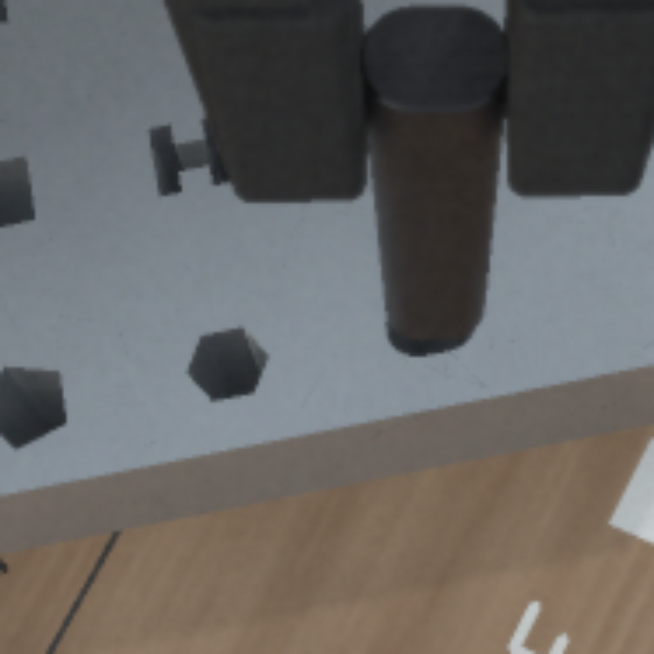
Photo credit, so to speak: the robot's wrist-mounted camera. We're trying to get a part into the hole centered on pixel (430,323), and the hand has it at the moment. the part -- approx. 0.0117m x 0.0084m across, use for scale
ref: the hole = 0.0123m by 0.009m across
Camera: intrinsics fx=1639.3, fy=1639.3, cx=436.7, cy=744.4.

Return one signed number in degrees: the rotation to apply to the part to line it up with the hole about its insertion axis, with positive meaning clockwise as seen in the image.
-10
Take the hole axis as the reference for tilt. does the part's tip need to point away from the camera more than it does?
no
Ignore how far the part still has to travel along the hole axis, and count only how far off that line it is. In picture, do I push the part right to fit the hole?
No
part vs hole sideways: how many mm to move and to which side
0.8 mm, left
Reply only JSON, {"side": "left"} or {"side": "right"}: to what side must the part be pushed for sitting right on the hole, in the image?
{"side": "left"}
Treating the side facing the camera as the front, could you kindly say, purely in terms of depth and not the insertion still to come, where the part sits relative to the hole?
In front of it
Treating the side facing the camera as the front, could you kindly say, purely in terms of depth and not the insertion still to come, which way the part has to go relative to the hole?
Toward the back
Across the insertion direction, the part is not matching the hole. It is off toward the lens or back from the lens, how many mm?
Toward the lens, 12.0 mm.
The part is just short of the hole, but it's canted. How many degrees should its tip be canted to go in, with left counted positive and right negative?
-2°
